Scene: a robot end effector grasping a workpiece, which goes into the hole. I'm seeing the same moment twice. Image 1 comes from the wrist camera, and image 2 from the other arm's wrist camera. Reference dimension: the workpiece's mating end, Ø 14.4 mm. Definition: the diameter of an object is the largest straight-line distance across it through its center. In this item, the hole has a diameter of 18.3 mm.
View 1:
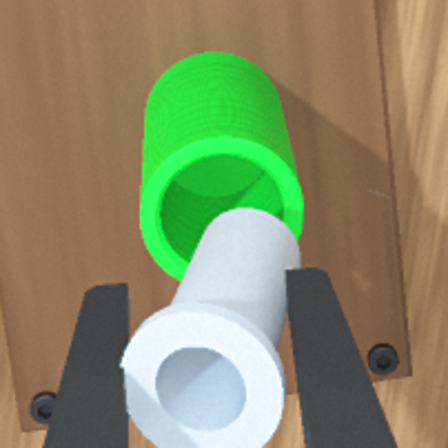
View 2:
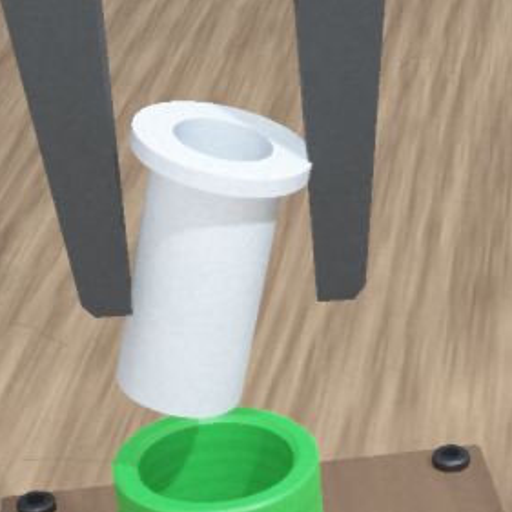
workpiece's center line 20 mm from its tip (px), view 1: [219, 338]
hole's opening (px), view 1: [222, 216]
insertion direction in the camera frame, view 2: [0.02, 0.82, 0.58]
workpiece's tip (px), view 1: [250, 256]
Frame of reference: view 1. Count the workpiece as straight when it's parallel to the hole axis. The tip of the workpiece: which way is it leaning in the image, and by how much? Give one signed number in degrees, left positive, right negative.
-14.7°
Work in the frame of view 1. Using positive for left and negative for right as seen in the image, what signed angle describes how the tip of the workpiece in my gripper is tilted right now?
-14.7°
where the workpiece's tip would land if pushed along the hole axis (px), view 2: [186, 451]
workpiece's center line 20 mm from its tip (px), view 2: [207, 226]
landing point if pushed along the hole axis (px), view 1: [246, 225]
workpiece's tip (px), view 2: [179, 384]
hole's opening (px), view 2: [215, 456]
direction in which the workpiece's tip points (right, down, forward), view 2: [-0.24, 0.81, 0.54]
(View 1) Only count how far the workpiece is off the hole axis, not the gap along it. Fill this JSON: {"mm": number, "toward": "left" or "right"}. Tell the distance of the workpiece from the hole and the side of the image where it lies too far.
{"mm": 3, "toward": "right"}
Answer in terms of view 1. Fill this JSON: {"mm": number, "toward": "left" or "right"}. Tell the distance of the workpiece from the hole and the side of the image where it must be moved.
{"mm": 3, "toward": "left"}
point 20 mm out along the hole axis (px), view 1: [229, 289]
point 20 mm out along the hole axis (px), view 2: [199, 302]
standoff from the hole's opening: 9 mm
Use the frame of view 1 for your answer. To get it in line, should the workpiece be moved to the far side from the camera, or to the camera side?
To the camera side, 2 mm.
